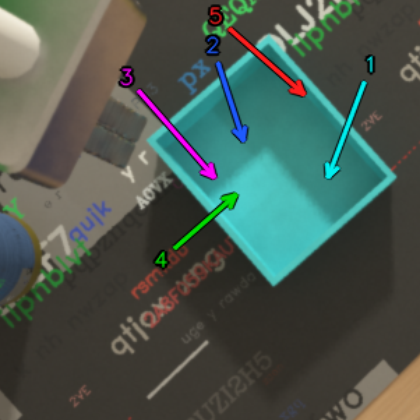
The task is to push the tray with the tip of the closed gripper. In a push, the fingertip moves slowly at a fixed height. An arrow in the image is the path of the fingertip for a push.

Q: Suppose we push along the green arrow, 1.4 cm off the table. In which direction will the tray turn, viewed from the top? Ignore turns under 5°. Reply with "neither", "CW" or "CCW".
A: neither
